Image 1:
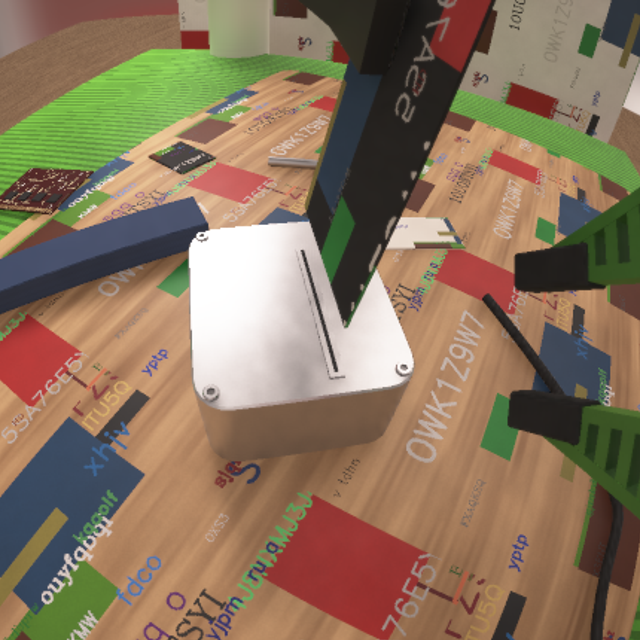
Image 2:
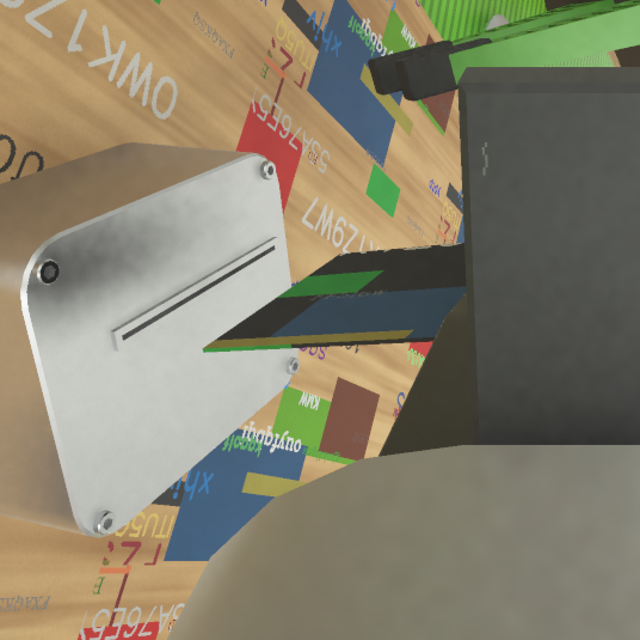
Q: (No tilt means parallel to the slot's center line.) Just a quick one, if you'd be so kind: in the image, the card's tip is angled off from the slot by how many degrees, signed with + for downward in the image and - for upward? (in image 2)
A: +10°

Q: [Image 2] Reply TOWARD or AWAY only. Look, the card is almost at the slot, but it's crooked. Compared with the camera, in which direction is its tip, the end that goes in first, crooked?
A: AWAY

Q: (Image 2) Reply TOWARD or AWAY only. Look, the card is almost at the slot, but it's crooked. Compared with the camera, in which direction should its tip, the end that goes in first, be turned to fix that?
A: TOWARD
